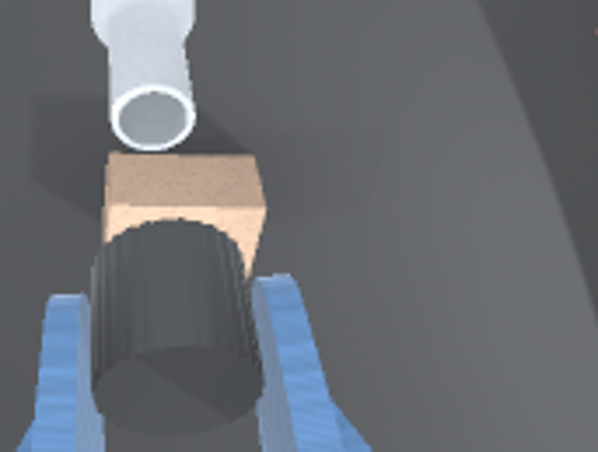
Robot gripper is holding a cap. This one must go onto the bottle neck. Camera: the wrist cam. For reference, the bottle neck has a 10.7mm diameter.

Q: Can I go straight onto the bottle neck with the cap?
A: Yes. It's lined up and straight, so slide it straight on.
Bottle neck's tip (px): (153, 119)
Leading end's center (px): (168, 270)
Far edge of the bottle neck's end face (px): (156, 151)
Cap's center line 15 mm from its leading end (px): (178, 392)
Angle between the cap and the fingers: 4 deg
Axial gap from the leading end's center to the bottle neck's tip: 25.1 mm
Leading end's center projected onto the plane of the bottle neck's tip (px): (153, 119)
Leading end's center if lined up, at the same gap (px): (167, 270)
